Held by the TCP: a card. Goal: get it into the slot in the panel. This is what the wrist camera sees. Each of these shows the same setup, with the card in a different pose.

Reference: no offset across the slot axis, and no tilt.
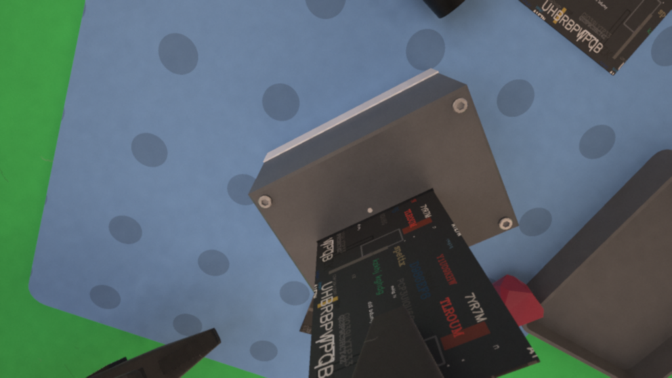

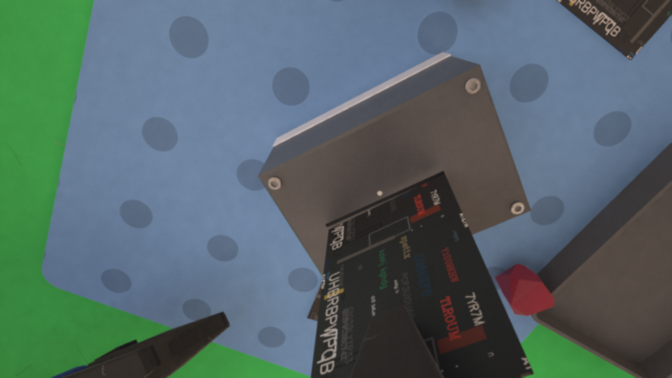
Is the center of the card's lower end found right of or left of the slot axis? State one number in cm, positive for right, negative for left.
0.0
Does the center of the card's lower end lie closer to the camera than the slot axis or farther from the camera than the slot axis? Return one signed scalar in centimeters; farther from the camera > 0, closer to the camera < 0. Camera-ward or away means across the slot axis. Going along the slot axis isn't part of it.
0.0
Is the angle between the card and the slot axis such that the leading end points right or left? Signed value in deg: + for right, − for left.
4
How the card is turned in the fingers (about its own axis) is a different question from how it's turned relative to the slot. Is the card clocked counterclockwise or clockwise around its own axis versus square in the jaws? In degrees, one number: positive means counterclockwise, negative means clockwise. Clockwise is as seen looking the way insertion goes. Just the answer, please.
4
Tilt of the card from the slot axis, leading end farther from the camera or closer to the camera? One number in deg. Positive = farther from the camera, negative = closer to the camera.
-4

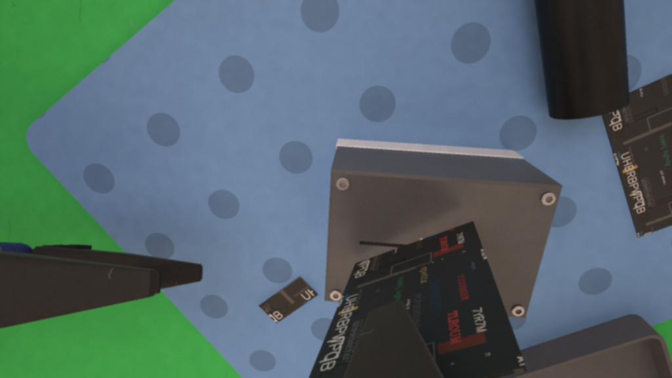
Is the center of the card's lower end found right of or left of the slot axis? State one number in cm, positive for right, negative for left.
-0.3
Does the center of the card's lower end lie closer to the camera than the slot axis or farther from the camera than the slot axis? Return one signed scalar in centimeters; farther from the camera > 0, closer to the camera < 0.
-0.7
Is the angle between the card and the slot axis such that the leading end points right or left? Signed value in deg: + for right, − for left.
7
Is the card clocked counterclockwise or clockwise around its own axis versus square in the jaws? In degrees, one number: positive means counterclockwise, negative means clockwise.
1
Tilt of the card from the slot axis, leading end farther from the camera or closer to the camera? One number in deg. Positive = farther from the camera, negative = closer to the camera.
8

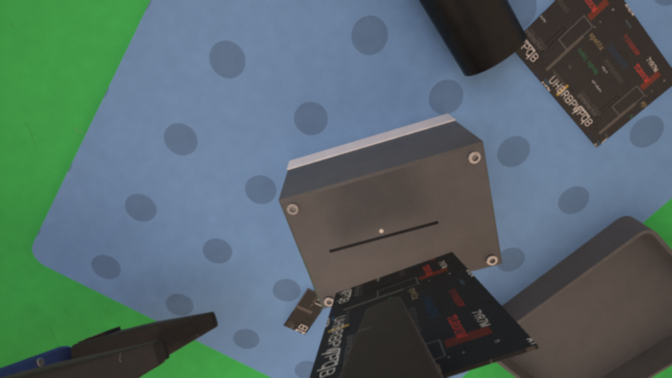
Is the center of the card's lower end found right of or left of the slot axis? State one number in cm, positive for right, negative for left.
0.0
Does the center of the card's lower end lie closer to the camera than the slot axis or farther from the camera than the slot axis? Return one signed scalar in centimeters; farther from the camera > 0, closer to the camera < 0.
0.6
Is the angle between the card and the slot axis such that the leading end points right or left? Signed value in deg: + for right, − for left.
1
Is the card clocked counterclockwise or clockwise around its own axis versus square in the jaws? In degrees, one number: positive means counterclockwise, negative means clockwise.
-6
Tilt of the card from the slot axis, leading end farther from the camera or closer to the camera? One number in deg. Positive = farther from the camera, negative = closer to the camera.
21

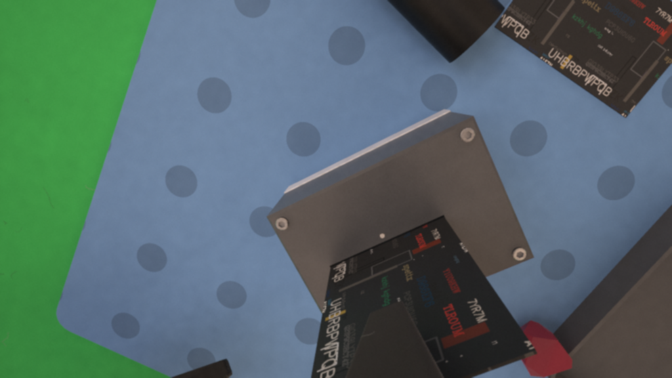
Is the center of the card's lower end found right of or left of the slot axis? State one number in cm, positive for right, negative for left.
0.0
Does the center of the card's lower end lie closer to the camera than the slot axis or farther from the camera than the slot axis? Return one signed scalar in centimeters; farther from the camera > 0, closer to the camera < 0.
0.0
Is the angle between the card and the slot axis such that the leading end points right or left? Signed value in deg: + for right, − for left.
0
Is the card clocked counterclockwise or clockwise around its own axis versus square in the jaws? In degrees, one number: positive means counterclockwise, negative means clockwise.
0
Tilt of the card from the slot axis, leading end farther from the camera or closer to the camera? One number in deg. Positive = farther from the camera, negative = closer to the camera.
0

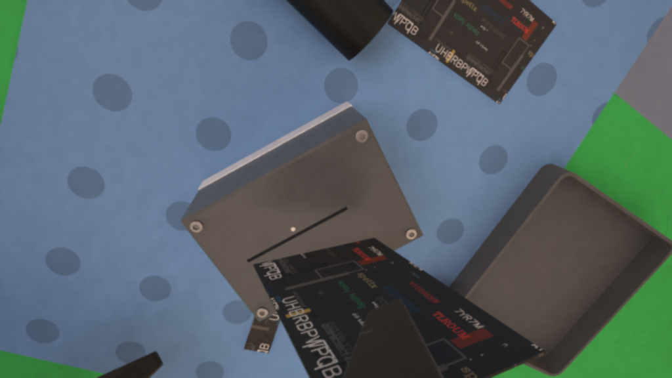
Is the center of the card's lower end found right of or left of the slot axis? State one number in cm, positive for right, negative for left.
0.8
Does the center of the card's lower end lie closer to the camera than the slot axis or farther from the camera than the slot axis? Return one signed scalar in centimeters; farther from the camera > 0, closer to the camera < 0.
-0.3
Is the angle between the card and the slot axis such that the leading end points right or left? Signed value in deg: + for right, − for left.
-16
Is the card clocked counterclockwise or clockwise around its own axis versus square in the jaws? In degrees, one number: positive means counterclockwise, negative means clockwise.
-26
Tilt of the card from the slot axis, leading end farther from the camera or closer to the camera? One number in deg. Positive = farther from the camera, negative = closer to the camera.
6

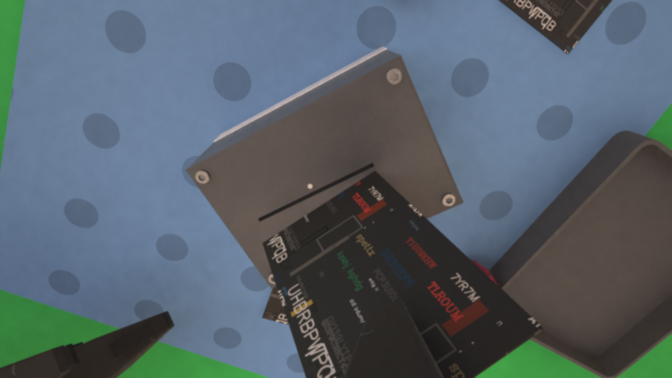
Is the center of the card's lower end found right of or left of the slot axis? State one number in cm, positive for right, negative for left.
0.3
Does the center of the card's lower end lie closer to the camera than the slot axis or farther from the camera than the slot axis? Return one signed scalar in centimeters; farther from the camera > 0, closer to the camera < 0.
0.3
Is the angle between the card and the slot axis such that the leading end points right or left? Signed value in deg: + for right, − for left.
-20
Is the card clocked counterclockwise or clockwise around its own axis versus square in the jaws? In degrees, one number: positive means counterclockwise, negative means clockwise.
2
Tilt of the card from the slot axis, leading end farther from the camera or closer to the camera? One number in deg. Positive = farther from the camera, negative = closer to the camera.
-3

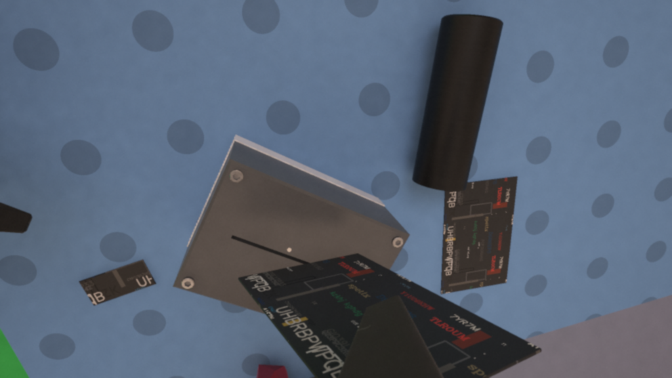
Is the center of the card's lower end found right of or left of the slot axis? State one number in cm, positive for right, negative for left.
0.7
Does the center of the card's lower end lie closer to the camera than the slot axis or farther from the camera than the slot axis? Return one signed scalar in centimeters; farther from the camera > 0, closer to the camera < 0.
-0.8
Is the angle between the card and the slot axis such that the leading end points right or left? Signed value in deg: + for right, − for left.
-19
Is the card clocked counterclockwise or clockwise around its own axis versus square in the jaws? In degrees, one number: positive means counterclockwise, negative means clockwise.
-30
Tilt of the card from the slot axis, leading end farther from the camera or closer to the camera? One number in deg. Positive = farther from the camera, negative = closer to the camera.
6
